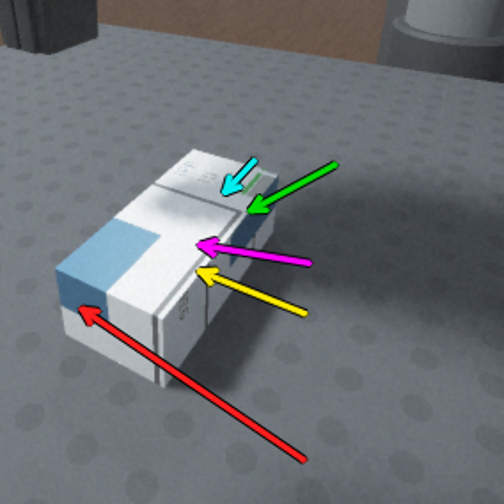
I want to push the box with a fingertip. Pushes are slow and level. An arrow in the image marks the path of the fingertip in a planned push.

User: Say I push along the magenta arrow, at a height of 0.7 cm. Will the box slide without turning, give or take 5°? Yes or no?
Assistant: No
